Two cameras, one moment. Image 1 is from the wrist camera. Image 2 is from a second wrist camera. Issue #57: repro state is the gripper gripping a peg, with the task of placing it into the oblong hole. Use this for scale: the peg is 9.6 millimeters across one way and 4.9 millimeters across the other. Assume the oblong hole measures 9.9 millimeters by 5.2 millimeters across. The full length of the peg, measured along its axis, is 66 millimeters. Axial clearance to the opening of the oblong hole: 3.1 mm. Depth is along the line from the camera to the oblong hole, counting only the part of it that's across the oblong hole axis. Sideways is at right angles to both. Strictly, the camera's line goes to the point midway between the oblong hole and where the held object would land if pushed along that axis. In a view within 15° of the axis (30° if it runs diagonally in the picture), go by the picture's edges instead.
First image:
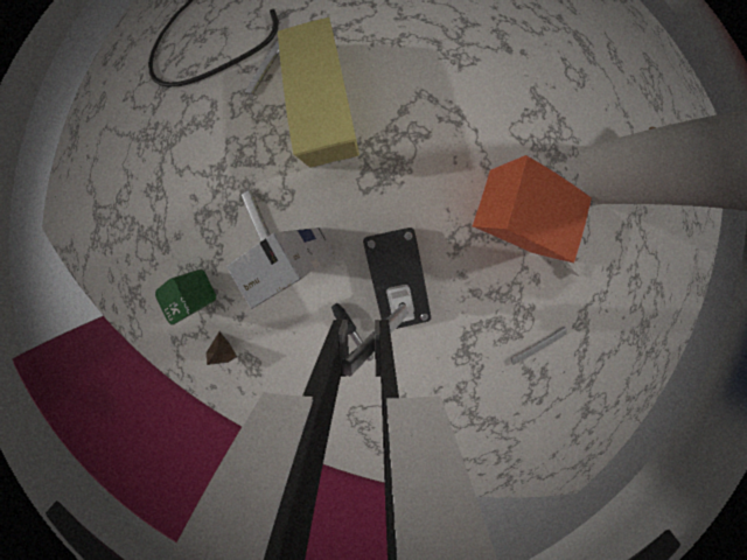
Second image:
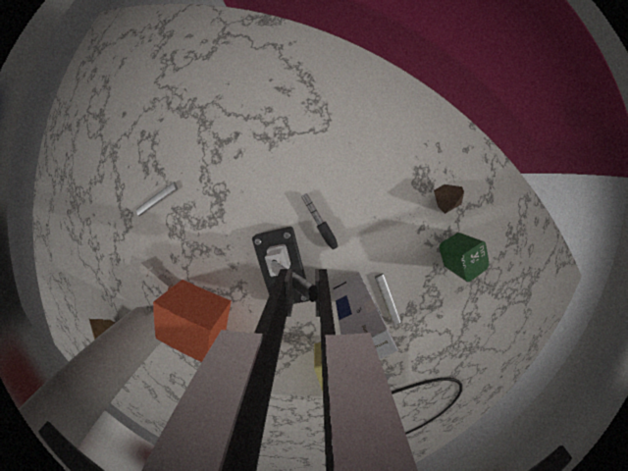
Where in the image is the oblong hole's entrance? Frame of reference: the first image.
x=403, y=309

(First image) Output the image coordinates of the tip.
x=403, y=310

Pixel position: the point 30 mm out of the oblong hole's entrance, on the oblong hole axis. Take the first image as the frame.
x=408, y=327

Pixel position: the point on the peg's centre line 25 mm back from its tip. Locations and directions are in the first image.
x=386, y=328

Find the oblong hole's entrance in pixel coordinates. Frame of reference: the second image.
x=275, y=265

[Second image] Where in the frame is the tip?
x=274, y=266

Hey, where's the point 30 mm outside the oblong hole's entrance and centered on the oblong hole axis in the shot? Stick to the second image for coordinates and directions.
x=267, y=280

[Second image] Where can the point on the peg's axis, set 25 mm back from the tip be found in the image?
x=285, y=274

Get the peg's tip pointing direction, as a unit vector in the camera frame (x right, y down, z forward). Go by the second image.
[-0.48, -0.04, 0.88]

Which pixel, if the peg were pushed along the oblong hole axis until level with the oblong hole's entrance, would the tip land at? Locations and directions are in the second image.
x=275, y=265

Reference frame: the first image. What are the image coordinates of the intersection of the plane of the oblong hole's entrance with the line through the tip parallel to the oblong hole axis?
x=403, y=309
